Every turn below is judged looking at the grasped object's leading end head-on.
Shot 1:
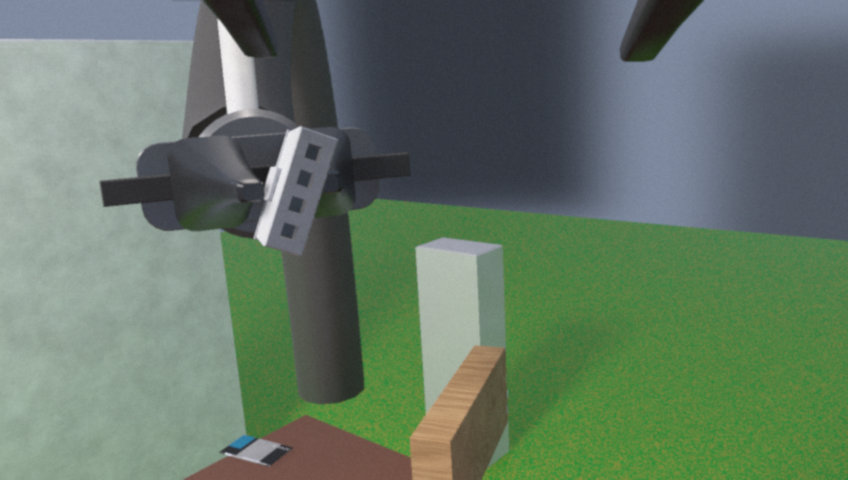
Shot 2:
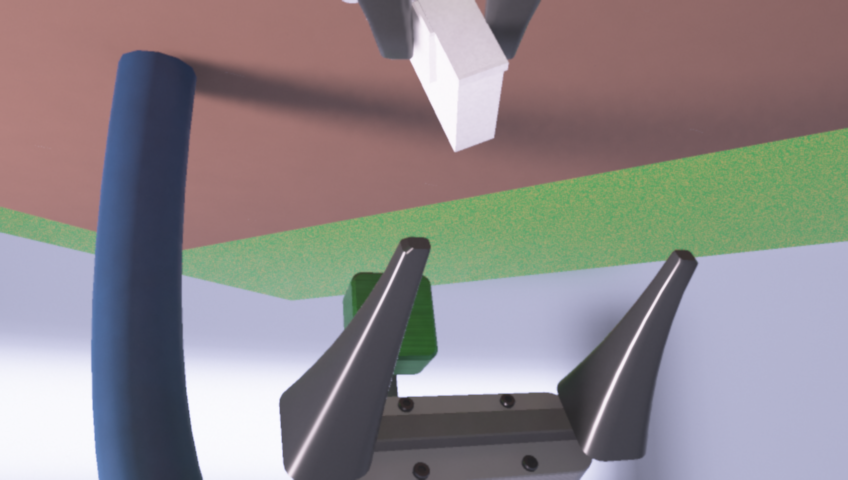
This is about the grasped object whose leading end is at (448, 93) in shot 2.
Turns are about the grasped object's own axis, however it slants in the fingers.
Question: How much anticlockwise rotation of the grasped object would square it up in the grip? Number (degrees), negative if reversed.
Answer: 24
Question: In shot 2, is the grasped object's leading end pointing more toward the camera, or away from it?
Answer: away
